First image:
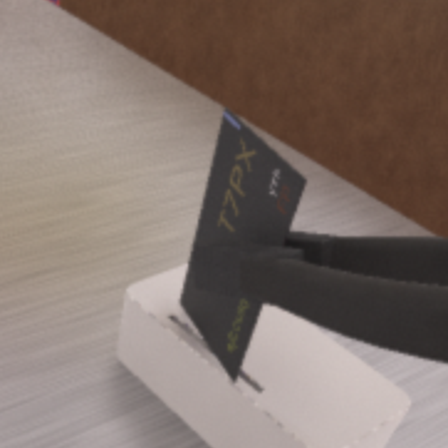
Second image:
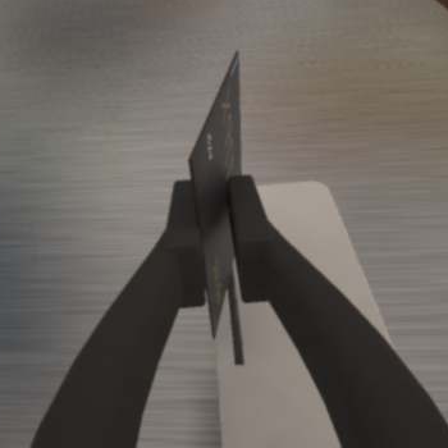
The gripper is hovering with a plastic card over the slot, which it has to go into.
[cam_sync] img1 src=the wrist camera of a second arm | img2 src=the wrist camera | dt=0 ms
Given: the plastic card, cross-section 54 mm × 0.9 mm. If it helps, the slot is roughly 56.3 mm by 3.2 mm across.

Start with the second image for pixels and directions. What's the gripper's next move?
Turn the plastic card 17° anticlockwise, as seen from its rear end. Shift the plastic card 5.9 mm nearer to the camera. Then guide it straight in.
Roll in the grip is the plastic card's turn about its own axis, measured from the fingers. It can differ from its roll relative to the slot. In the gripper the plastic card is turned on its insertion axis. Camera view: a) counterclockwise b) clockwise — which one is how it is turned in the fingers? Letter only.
b
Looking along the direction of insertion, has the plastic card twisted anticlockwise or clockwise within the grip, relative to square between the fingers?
clockwise
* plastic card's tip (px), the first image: (205, 341)
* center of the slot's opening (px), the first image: (214, 351)
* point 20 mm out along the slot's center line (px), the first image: (225, 313)
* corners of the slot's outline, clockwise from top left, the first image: (168, 316), (173, 314), (264, 389), (259, 392)
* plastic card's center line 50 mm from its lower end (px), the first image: (235, 237)
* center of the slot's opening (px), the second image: (231, 288)
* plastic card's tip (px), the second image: (229, 273)
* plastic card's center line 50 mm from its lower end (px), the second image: (224, 187)
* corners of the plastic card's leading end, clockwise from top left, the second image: (240, 224), (242, 224), (215, 335), (213, 335)
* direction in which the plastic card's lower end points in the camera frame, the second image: [0.08, 0.78, 0.62]
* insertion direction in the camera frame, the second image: [0.08, 0.78, 0.62]
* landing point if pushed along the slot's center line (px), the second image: (229, 275)
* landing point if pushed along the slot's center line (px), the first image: (204, 343)
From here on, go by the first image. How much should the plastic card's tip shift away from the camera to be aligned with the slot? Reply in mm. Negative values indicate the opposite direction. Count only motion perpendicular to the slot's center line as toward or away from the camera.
-3.4
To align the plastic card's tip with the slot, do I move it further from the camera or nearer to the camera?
nearer
